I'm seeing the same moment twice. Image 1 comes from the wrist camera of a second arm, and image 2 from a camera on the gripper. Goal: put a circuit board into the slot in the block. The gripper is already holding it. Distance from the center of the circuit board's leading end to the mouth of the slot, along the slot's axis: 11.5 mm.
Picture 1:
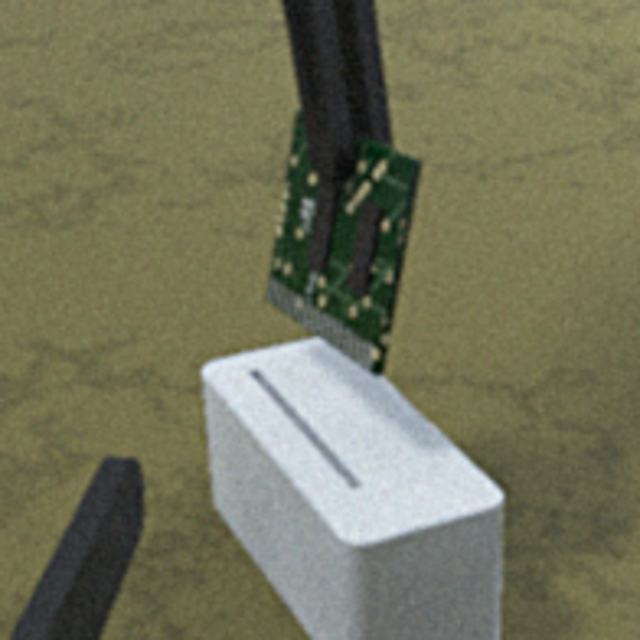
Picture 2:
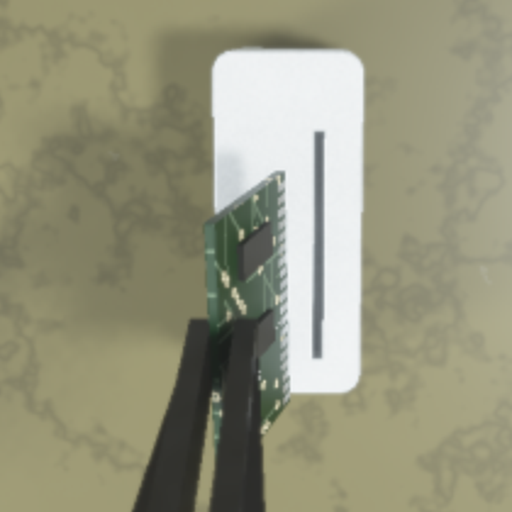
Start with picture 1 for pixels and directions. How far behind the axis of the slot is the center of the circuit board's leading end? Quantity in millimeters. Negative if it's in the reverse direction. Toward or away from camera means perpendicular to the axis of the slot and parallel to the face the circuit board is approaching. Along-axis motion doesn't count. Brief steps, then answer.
Leading end at (320, 336), slot at (302, 425)
Gap along the axis ≈ 11.5 mm
Pushed straight in, it lands at (323, 403)
Its miss has a component of 21.1 px away from the viewer
Scale that way ≈ 3.23 px/mm
Offset = 21.1 / 3.23 = 6.5 mm
Answer: 6.5

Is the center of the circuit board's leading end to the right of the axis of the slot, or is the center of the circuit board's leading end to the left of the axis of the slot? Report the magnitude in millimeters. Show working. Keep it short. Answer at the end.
Leading end at (320, 336), slot at (302, 425)
Gap along the axis ≈ 11.5 mm
Pushed straight in, it lands at (323, 403)
Its miss has a component of 22.3 px to the right
Scale that way ≈ 6.61 px/mm
Offset = 22.3 / 6.61 = 3.4 mm
Answer: Right, 3.4 mm

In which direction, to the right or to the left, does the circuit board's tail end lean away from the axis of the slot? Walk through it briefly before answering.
Leading end at (320, 336)
30 mm back along its center line: (354, 139)
If it were straight, that would be at (311, 146)
The difference has a component of 44.1 px to the right
At about 7.02 px/mm, that's 44.1 / 7.02 = 6.3 mm
Its tail end leans asin(6.3 / 30) = 12° that way, so its leading end points to the left
Answer: Right

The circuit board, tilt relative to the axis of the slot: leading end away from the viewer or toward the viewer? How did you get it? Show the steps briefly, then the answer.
If it were straight, the circuit board would be seen about 63° from end-on
It's seen about 76° from end-on
Its tail end leans 76 - 63 = 13° away from the viewer, so its leading end points toward the viewer
Answer: Toward
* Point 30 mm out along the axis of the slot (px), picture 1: (292, 241)
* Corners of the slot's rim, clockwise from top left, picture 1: (246, 371), (258, 368), (364, 486), (351, 489)
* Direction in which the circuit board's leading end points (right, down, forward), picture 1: [-0.21, 0.94, 0.27]
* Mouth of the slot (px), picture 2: (318, 247)
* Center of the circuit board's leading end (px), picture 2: (283, 289)
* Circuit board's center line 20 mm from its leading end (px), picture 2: (241, 332)
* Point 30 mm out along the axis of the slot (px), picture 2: (316, 284)
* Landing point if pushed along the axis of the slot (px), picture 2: (285, 275)

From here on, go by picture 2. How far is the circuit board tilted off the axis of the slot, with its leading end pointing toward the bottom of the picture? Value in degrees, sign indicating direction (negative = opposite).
-7
